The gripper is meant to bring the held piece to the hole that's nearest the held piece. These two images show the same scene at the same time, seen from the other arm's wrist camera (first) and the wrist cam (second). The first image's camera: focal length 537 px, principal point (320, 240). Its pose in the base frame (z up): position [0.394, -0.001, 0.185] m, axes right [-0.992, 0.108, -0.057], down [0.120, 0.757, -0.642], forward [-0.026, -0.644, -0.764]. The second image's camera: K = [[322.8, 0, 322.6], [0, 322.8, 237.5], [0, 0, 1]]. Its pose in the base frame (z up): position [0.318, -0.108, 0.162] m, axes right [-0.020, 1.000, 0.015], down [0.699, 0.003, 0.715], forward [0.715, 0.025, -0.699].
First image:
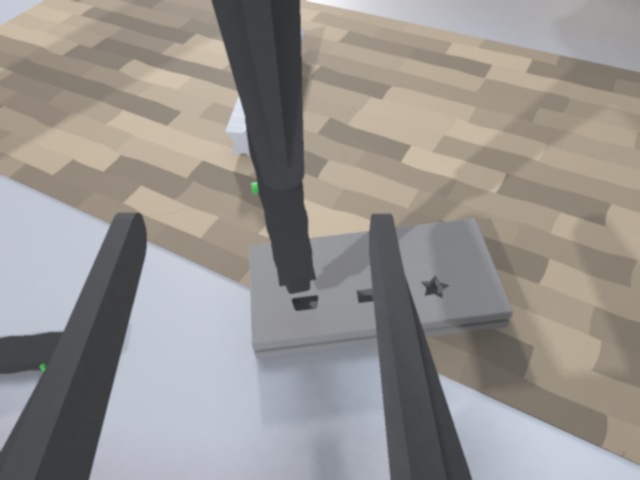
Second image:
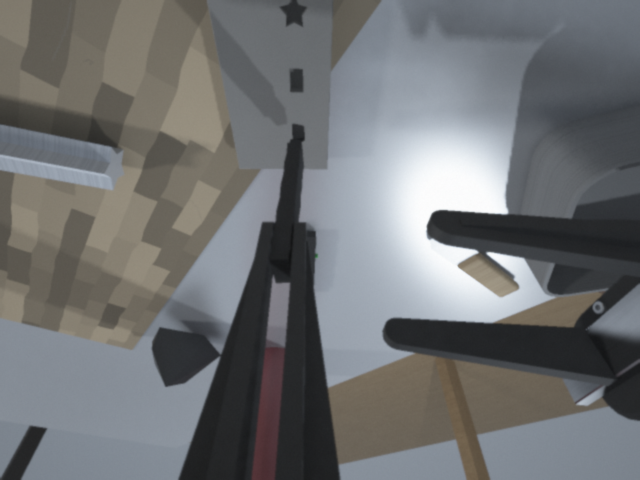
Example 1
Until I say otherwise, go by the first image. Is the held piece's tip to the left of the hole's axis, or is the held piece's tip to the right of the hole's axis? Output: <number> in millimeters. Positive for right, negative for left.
-2

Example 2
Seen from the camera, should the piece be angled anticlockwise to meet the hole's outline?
No

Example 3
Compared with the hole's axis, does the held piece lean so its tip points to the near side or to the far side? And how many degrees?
1.4 deg to the near side

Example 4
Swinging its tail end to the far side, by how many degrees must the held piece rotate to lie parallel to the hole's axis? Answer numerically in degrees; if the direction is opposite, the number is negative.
-1.4

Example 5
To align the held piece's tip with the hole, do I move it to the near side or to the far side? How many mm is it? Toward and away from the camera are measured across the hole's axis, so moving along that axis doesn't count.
0 mm

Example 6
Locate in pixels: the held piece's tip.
(298, 286)

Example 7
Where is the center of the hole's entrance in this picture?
(305, 303)

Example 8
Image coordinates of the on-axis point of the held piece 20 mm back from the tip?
(292, 252)

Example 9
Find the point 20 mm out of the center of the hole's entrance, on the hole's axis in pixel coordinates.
(301, 272)

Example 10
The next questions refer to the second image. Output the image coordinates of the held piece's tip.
(296, 147)

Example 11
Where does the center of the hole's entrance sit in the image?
(298, 133)

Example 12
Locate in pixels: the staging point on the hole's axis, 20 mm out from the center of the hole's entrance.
(296, 154)

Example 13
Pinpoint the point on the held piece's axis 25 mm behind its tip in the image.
(293, 178)

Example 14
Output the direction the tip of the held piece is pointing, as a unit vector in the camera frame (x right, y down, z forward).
[0.01, -0.73, 0.69]

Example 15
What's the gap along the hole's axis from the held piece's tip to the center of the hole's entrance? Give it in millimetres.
11 mm

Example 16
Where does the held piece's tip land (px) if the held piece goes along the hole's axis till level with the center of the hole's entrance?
(297, 136)

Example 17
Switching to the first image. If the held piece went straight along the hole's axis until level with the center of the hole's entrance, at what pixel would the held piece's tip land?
(301, 302)
